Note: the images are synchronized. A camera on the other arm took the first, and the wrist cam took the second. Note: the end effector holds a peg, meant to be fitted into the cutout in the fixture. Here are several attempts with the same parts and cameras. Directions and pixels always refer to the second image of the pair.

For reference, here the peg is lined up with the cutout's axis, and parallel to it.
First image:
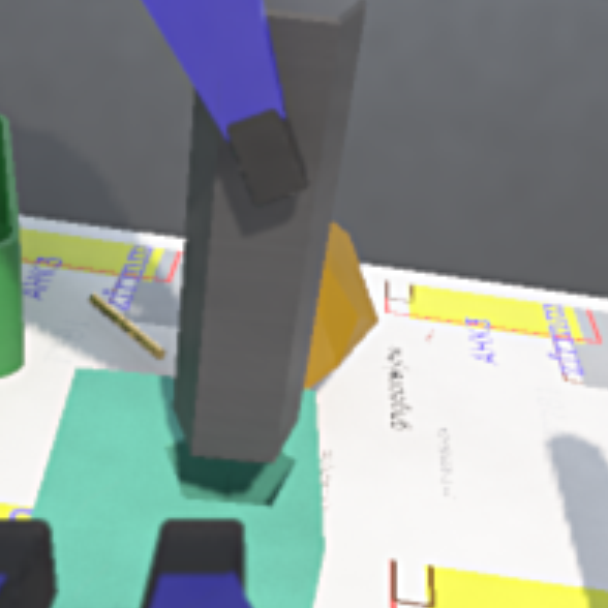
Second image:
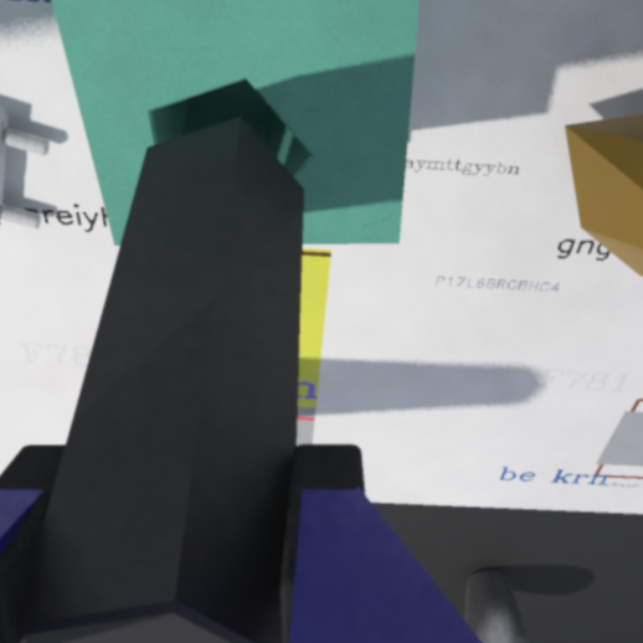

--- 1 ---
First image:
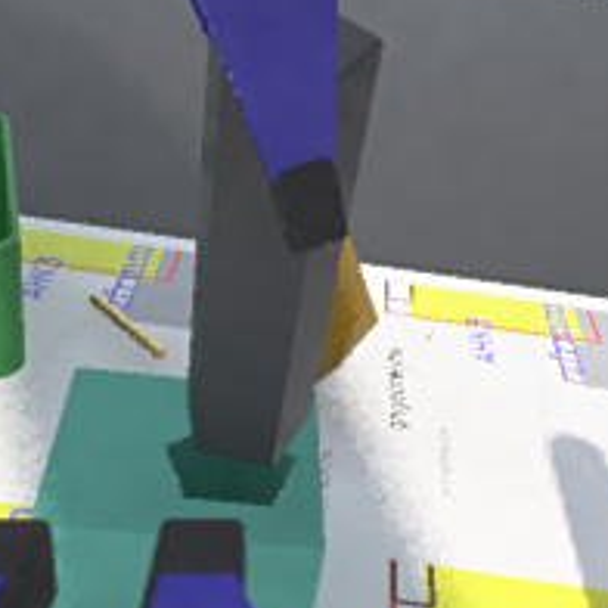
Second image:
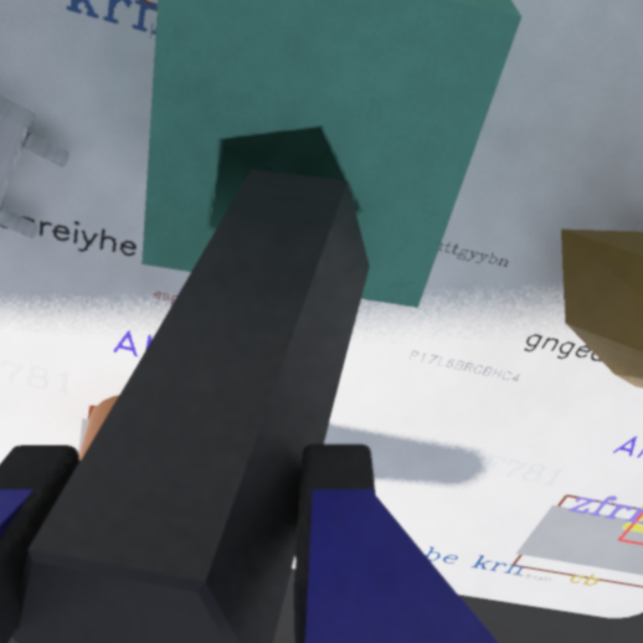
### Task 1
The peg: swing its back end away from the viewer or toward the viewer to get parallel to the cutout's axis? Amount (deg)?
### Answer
away, 2°
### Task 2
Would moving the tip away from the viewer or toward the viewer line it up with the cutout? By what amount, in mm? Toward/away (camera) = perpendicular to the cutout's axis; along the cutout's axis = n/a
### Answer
toward, 2.5 mm
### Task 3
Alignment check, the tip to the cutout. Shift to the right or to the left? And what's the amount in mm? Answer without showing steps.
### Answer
left, 3.6 mm
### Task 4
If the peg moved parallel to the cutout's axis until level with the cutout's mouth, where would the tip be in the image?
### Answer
(298, 208)

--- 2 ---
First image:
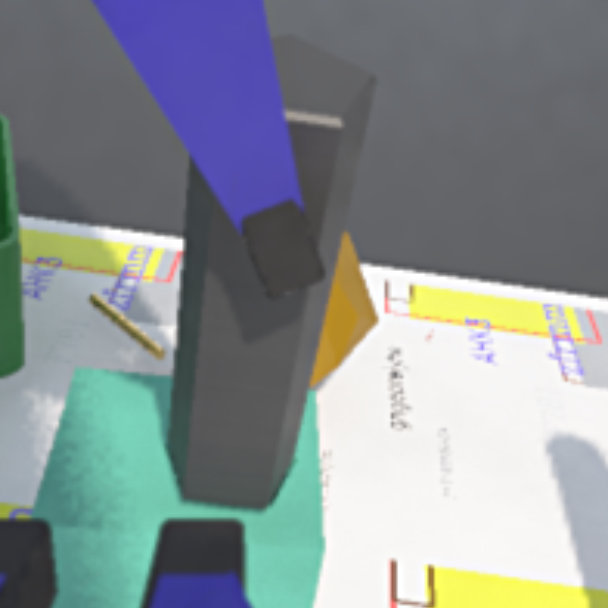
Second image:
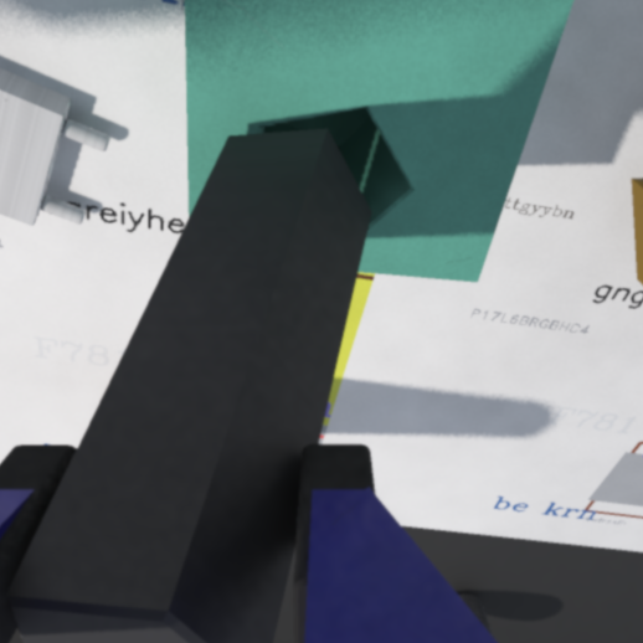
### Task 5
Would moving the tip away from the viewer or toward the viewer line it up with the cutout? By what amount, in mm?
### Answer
away, 1.0 mm
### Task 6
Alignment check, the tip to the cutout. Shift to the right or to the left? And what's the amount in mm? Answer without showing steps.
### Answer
right, 6.5 mm
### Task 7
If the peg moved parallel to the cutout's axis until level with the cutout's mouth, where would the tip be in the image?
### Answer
(292, 176)

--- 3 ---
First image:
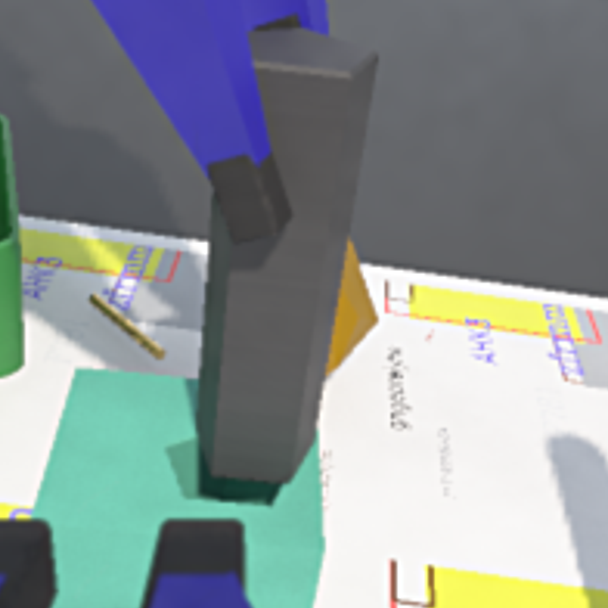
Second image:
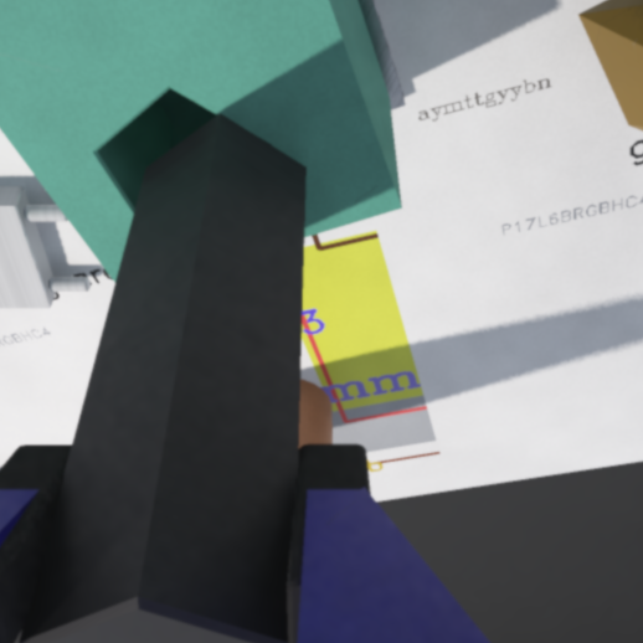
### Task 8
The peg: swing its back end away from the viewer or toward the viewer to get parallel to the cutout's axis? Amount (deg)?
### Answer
away, 1°
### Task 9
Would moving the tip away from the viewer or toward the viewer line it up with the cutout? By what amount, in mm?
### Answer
toward, 0.9 mm
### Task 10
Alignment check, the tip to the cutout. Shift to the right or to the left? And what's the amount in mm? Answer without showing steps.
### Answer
left, 7.9 mm
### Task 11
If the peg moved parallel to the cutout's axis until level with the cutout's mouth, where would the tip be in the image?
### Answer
(229, 186)

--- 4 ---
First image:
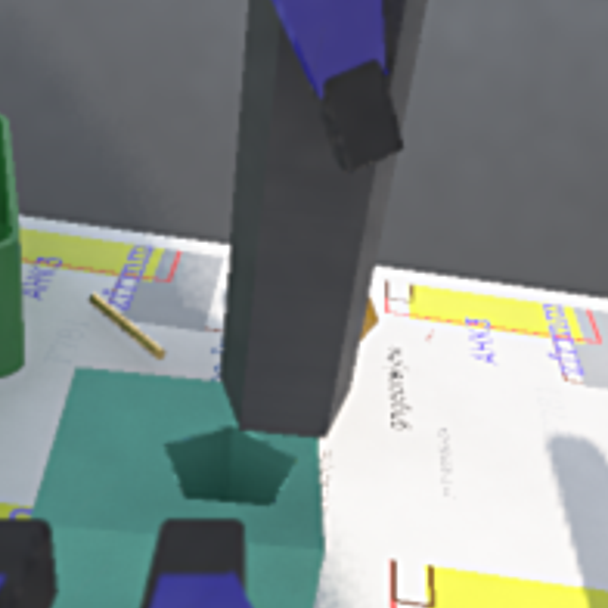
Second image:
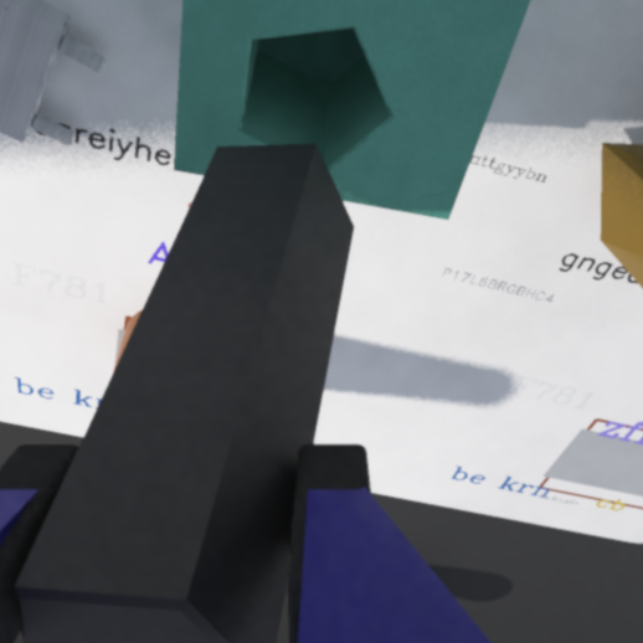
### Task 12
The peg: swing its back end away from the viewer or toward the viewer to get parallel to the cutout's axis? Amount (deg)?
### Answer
away, 1°
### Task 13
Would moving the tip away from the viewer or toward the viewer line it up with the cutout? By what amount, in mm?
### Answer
toward, 9.4 mm
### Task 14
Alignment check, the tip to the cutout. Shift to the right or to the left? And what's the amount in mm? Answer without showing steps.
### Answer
right, 4.5 mm
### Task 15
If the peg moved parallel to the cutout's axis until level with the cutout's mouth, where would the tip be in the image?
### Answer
(284, 142)

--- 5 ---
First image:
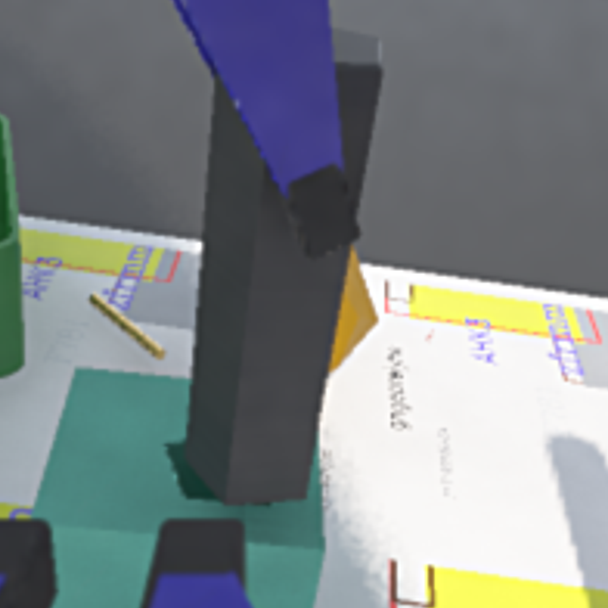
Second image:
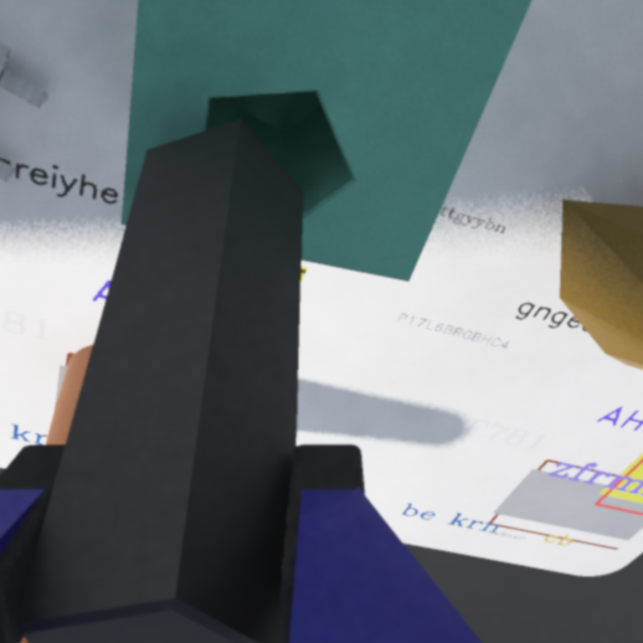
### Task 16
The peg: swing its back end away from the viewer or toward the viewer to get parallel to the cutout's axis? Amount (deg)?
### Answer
0°
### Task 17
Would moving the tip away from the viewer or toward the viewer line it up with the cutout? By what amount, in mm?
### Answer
toward, 3.9 mm
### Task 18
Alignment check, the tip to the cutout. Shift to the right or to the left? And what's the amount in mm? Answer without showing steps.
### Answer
right, 8.2 mm
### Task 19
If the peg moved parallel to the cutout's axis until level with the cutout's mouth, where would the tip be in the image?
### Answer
(224, 174)
